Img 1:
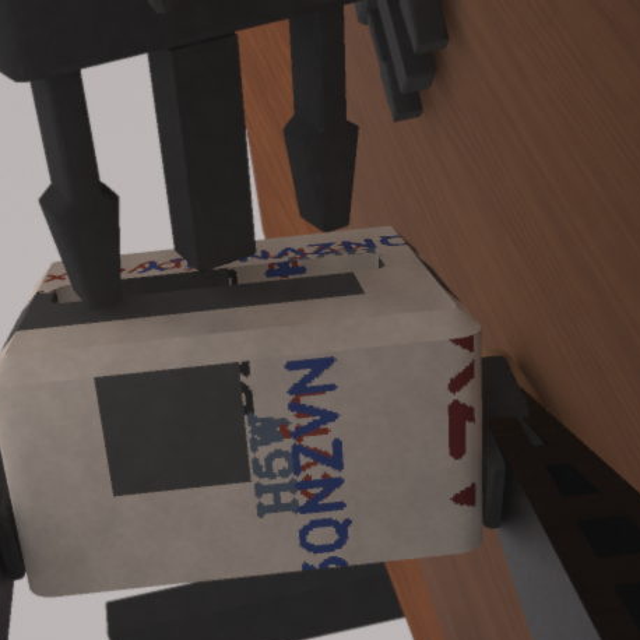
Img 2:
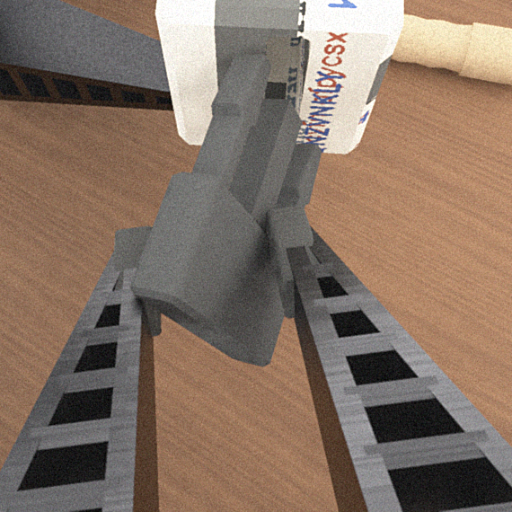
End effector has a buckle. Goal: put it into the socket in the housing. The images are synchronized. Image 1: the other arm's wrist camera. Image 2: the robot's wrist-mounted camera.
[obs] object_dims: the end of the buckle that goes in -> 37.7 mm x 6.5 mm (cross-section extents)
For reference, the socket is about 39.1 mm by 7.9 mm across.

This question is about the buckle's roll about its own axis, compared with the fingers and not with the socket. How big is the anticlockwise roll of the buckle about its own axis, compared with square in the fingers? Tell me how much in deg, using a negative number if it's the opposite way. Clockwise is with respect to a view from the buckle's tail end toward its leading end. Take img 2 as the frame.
25

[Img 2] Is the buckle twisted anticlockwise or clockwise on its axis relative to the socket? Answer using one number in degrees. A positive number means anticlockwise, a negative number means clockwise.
25

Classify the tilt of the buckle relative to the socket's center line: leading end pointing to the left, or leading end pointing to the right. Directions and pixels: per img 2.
right

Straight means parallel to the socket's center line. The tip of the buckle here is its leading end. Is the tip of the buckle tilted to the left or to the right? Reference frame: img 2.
The tip is tilted to the right.
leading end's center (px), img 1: (215, 255)
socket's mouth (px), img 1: (217, 277)
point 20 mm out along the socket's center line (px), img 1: (198, 103)
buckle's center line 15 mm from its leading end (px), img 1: (201, 132)
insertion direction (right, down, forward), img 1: [0.10, 0.92, 0.39]
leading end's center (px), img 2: (282, 108)
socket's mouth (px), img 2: (282, 96)
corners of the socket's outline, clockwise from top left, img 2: (266, 36), (312, 38), (294, 142), (260, 140)
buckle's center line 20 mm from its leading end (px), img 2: (252, 197)
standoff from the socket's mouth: 3 mm
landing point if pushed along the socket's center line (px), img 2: (282, 97)
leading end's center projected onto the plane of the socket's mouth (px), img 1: (217, 277)
